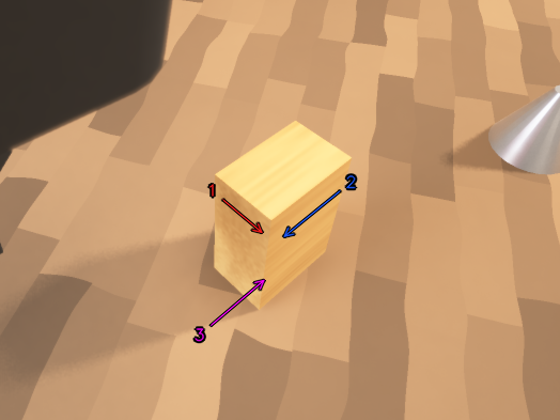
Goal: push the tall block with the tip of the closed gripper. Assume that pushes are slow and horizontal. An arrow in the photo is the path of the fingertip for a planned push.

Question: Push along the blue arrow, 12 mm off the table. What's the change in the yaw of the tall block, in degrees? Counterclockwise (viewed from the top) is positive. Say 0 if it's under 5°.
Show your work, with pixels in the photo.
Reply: The push goes from (339, 191) to (284, 236).
In the photo, it goes mostly left.
The center of mass is at (276, 217). Projected to the push's height, it's at (272, 245).
The push's line passes through the center of mass.
Pushing left, through the center of mass, slides it with almost no turn.
Answer: 0
